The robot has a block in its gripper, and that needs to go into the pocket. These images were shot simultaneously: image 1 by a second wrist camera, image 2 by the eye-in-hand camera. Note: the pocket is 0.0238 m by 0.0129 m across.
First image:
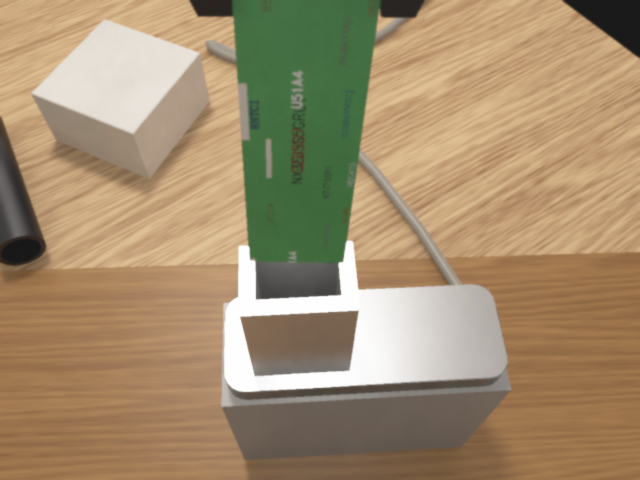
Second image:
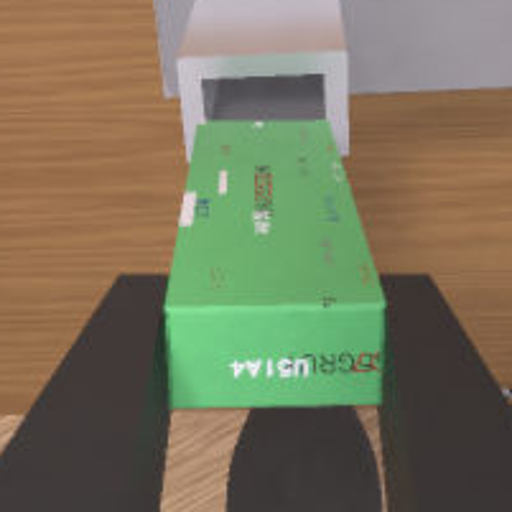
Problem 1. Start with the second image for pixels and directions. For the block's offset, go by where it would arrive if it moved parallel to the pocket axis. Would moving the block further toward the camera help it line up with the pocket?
Yes
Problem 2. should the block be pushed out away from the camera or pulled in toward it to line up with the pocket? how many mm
pulled in toward the camera, 1.1 mm
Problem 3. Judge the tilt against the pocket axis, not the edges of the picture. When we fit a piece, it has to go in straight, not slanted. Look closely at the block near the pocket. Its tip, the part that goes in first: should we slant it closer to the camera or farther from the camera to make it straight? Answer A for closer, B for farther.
A
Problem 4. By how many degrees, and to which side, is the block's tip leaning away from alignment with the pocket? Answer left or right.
2.0 degrees, left
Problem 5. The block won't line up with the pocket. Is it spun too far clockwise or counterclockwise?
It's spun 2.8° too far clockwise.
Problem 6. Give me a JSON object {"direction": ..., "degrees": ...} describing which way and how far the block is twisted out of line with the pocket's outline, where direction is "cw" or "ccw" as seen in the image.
{"direction": "cw", "degrees": 2.8}
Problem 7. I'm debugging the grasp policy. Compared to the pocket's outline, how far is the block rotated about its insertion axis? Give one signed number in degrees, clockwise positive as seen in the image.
2.8°
